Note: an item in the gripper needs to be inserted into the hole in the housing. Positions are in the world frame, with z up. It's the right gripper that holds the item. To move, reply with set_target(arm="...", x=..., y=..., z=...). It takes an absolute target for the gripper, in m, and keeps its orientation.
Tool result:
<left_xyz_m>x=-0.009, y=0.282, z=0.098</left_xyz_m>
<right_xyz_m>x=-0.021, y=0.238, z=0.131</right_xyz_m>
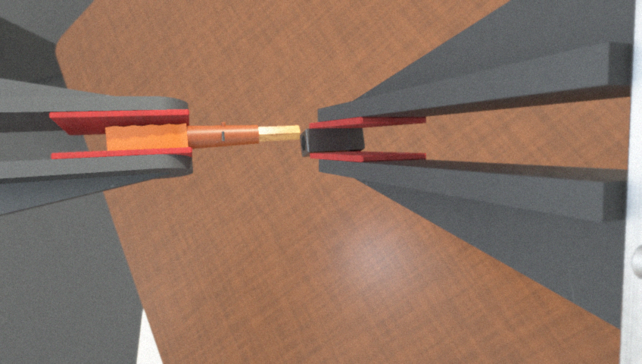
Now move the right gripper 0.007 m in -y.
set_target(arm="right", x=-0.021, y=0.231, z=0.131)
